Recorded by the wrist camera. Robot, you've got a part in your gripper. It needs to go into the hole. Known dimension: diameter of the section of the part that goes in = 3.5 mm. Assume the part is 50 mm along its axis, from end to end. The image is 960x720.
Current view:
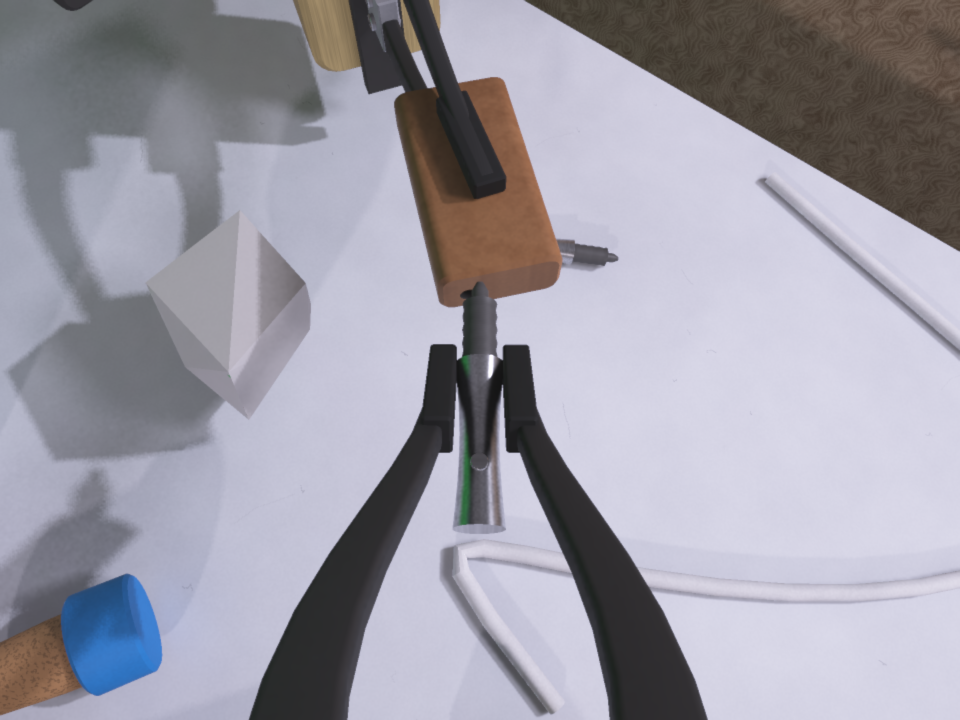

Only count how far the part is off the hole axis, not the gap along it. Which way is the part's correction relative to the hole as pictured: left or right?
Left
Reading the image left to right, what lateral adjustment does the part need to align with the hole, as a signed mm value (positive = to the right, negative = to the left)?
-2.8 mm
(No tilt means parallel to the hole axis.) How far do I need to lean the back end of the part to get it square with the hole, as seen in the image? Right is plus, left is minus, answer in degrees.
13°
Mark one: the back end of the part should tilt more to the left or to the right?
right
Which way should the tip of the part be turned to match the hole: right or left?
Left
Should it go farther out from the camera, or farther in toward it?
Farther out from the camera, 8.8 mm.
